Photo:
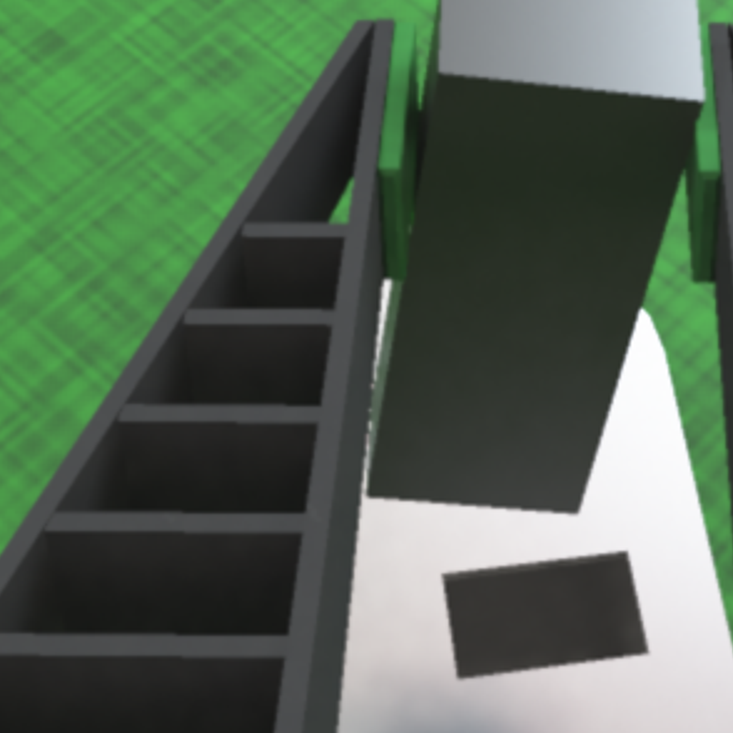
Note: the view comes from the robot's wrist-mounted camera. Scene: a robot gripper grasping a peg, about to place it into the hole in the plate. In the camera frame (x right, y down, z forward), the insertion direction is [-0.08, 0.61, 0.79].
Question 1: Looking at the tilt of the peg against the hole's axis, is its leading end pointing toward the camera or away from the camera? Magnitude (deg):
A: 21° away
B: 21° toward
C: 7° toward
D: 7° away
C

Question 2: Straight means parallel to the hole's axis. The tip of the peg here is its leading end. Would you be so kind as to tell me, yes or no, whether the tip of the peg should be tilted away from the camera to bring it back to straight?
Yes

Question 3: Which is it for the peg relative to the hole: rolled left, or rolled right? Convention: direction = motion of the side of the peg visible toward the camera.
left

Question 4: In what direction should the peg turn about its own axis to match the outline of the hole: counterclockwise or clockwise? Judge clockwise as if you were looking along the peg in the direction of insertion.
counterclockwise

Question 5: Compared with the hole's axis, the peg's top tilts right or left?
right

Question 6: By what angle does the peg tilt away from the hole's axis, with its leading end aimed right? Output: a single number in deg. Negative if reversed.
-4

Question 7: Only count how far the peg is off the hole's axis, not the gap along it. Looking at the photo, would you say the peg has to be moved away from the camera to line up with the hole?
Yes

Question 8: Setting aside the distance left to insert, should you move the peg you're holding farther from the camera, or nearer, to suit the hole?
Farther
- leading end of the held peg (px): (473,455)
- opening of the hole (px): (544,613)
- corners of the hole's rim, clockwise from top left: (441,573), (628,550), (649,654), (457,679)
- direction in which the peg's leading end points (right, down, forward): [-0.16, 0.69, 0.71]
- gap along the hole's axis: 0.0394 m
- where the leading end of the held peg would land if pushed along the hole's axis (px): (457,618)
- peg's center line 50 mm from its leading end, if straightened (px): (502,164)
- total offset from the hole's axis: 0.0102 m
